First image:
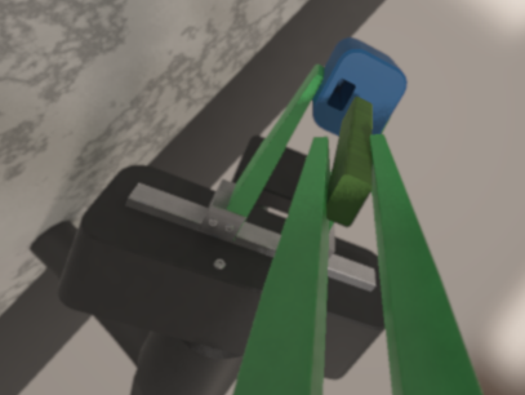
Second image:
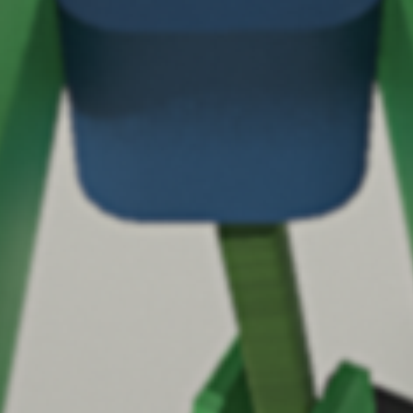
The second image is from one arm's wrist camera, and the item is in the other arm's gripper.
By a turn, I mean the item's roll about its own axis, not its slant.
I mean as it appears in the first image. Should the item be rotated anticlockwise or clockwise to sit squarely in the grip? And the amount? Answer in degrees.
28 degrees anticlockwise
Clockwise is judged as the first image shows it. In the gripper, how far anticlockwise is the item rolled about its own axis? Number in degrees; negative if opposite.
-28
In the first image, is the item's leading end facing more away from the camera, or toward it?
away
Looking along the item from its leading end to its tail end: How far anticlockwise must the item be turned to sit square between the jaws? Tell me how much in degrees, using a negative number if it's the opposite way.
-28
